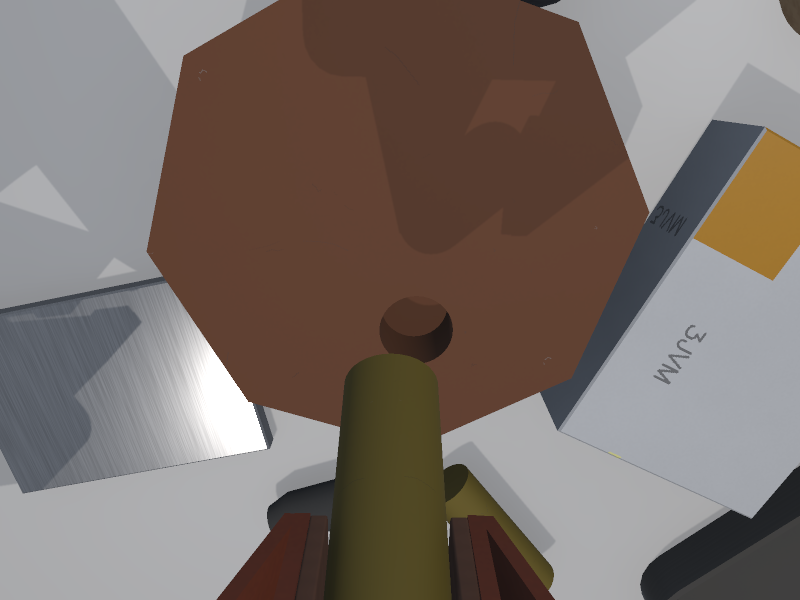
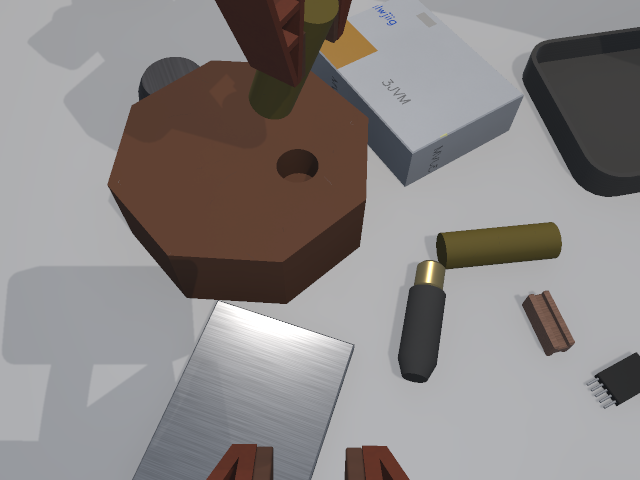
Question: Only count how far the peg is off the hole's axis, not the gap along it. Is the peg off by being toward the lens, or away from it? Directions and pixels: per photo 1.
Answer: Toward the lens, 6.5 mm.

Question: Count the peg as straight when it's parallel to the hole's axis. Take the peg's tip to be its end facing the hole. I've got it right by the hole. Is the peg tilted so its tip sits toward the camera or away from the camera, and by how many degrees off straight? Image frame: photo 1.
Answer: Tip toward the camera, 19°

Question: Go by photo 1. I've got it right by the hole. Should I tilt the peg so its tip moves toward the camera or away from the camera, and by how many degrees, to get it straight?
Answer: Tip away from the camera, 19°

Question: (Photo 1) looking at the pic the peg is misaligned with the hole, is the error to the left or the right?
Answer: to the left

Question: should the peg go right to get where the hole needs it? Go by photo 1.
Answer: yes
